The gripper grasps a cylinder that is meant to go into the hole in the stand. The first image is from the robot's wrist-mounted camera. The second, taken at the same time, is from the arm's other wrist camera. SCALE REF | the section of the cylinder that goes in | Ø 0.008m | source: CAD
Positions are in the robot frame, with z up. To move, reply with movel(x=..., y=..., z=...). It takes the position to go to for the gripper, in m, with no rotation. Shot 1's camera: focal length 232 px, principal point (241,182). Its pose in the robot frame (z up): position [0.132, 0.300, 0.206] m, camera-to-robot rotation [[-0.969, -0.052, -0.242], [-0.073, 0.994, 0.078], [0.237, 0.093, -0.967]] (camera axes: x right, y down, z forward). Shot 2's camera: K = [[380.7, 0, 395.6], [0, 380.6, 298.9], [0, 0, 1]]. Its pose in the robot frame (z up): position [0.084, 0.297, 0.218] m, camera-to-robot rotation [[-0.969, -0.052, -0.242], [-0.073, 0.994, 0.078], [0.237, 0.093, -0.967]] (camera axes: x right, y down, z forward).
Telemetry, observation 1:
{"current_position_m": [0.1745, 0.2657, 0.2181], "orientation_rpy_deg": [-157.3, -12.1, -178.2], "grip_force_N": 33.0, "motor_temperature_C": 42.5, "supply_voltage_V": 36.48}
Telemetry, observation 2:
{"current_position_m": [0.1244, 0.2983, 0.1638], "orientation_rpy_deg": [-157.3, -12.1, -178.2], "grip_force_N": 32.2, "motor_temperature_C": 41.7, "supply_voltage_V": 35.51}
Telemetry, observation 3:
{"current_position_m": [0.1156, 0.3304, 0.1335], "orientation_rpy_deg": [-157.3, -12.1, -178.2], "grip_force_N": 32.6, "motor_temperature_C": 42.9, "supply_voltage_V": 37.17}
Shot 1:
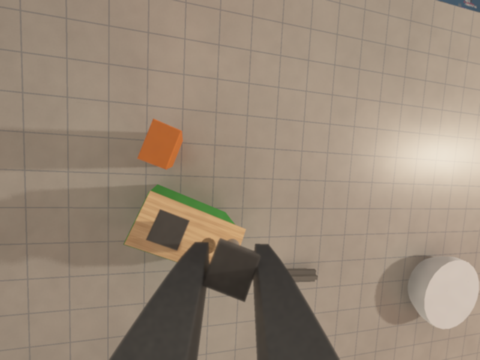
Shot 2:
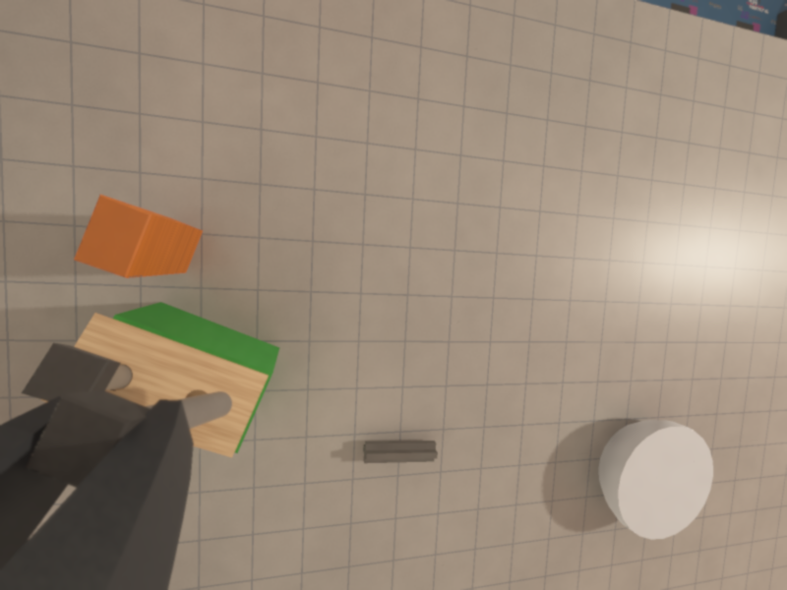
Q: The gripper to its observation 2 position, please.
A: movel(x=0.1244, y=0.2983, z=0.1638)
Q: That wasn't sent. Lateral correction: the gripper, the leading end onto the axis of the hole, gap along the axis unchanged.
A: movel(x=0.1242, y=0.3306, z=0.1345)
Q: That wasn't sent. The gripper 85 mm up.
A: movel(x=0.1156, y=0.3304, z=0.2185)
